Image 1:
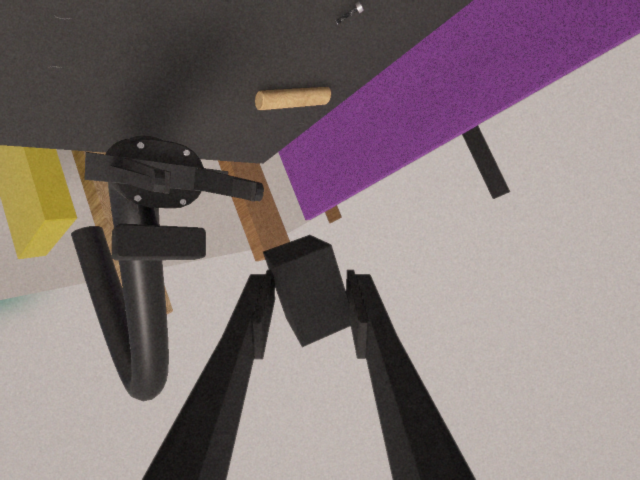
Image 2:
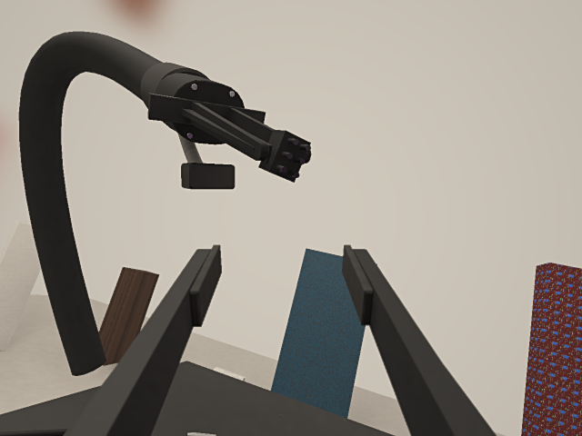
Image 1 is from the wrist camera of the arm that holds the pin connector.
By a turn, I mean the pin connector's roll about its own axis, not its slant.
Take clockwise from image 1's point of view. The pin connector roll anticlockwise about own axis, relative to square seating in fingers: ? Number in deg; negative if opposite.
+18
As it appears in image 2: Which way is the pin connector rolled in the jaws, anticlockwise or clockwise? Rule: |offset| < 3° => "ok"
Clockwise
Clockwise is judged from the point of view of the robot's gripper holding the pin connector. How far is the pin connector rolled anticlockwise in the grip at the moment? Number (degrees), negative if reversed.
+18
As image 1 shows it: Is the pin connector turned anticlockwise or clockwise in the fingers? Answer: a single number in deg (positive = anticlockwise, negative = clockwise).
+18
